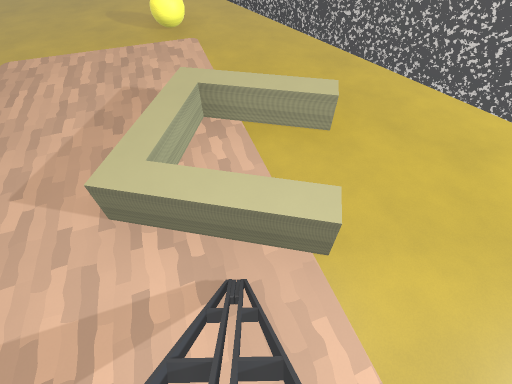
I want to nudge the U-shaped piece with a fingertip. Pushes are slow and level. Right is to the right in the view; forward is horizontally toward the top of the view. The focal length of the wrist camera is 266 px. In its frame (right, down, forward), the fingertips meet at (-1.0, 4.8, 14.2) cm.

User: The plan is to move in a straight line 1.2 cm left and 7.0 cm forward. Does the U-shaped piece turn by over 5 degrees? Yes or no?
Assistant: No

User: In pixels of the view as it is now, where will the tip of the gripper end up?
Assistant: (223, 184)

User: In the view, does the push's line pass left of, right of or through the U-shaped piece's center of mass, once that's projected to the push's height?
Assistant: Through it

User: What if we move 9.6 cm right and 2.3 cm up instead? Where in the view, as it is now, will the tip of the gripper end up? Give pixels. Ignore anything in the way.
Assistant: (439, 263)

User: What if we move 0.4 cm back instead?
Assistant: (236, 291)

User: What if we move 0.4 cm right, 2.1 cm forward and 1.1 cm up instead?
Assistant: (243, 238)
